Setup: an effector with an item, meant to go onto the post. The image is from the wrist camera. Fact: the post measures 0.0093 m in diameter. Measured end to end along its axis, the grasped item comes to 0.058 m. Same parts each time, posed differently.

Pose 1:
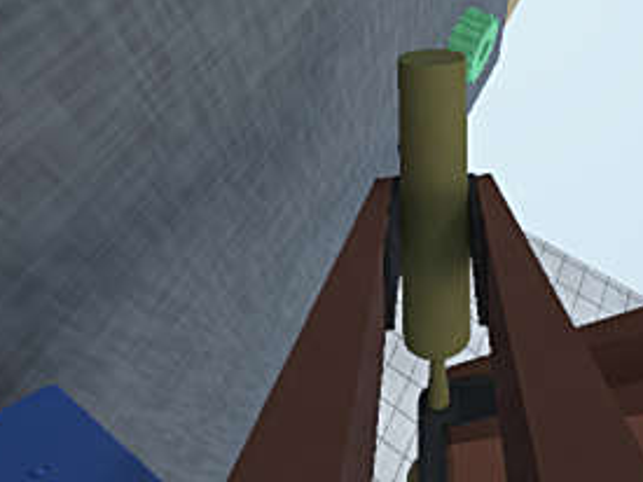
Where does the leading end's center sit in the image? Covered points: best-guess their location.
(436, 335)
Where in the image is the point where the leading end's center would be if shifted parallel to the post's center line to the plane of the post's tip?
(437, 348)

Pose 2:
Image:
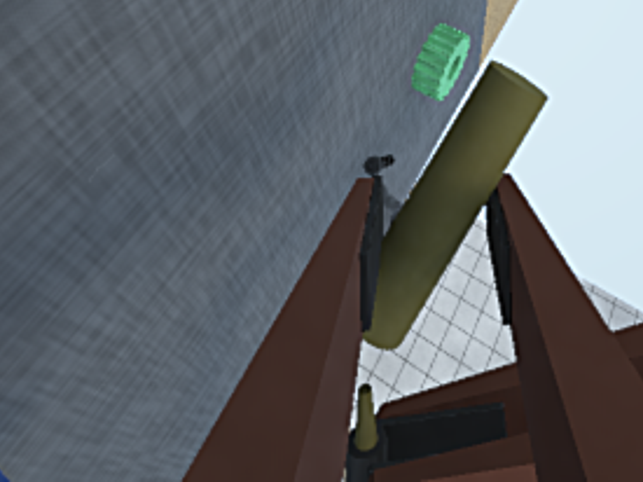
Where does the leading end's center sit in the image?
(373, 320)
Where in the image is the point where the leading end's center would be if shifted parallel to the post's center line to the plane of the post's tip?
(374, 390)

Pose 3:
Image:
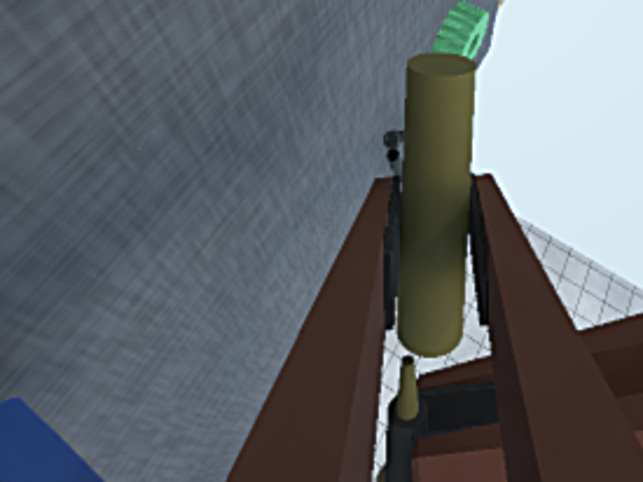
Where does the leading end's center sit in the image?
(429, 330)
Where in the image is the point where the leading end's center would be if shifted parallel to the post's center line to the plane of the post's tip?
(429, 351)

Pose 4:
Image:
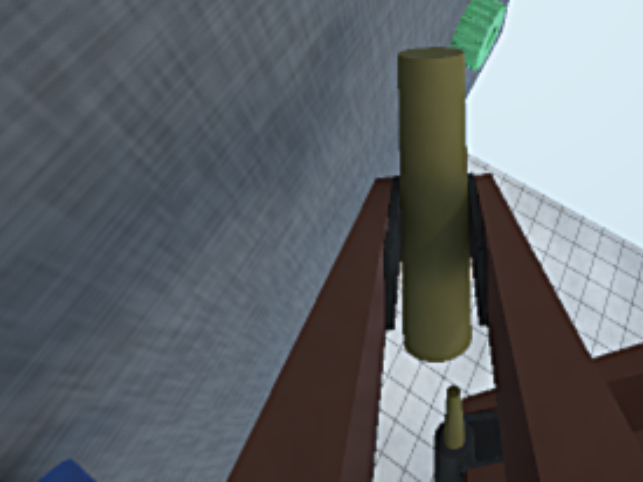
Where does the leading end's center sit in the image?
(437, 339)
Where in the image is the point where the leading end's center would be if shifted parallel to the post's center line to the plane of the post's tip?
(438, 390)

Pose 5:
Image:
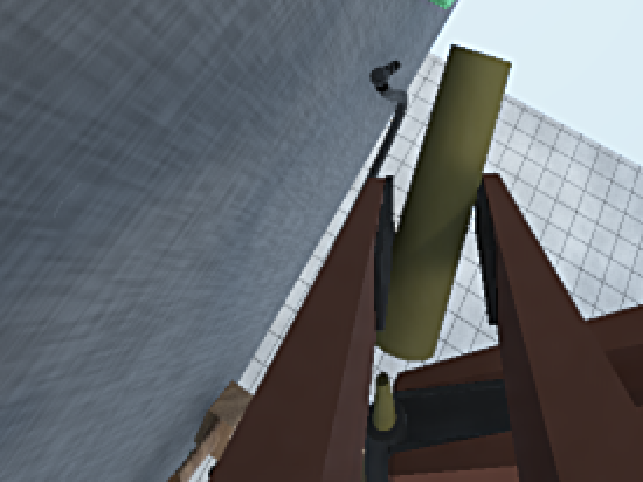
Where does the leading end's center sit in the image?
(400, 340)
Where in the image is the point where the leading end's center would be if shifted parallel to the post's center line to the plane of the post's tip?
(402, 372)

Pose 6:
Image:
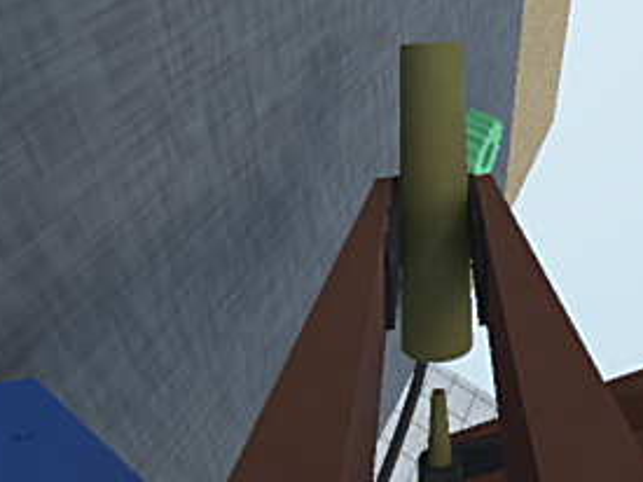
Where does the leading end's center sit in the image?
(437, 346)
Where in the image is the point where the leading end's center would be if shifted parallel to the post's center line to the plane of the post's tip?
(438, 392)

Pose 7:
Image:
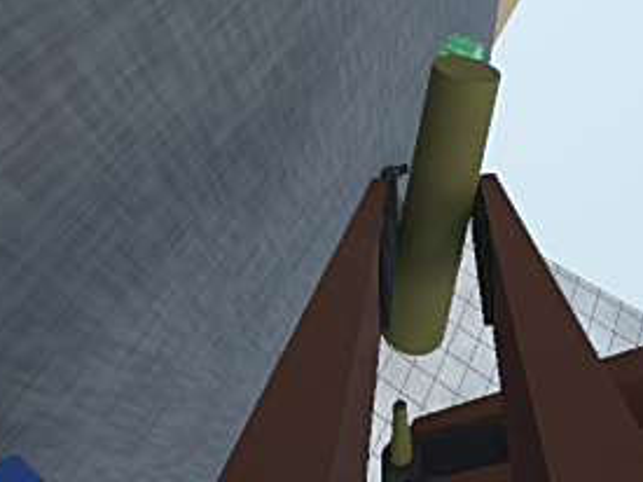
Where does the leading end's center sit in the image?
(411, 327)
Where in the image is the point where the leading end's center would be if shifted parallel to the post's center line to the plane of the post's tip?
(413, 403)

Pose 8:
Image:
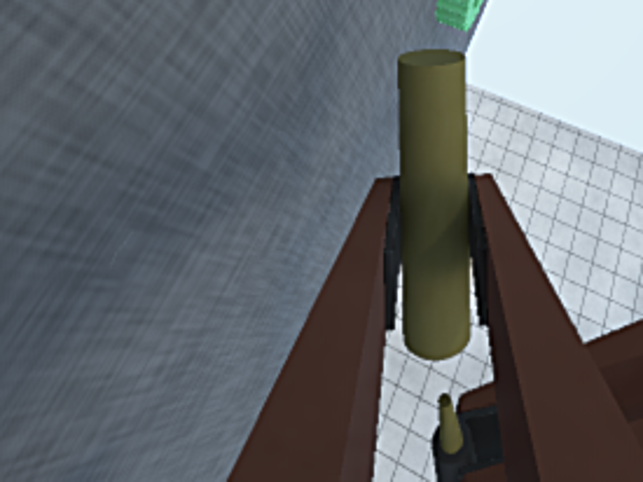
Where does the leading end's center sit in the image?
(436, 335)
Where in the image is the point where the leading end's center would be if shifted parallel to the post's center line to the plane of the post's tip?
(443, 371)
